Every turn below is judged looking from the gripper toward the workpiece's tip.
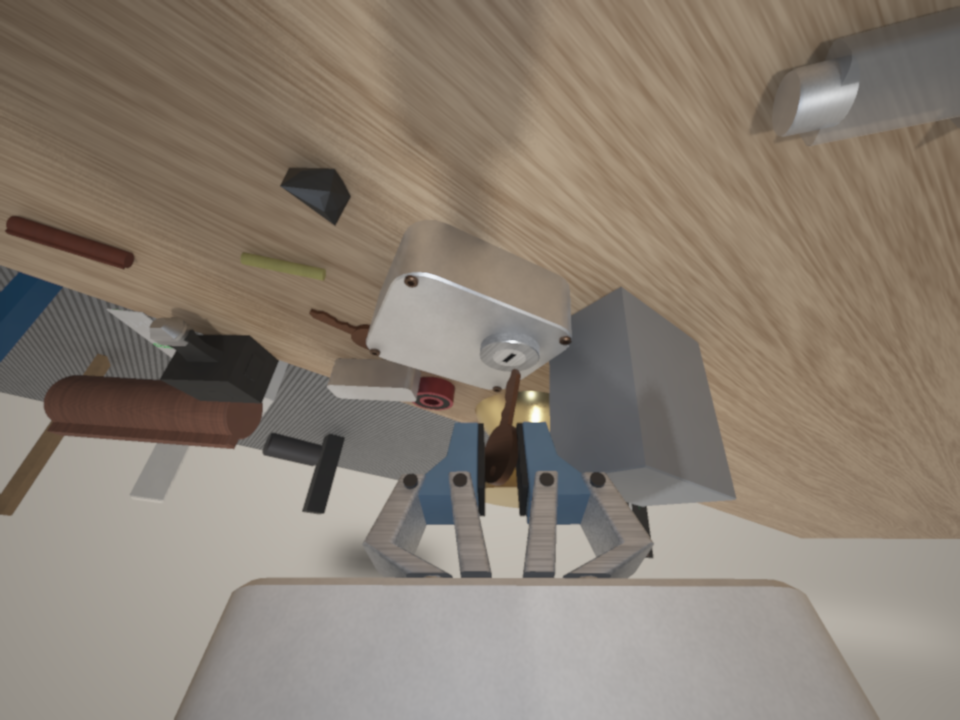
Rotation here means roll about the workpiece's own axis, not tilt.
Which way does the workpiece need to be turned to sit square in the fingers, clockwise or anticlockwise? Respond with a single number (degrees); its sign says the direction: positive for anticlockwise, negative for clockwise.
+28
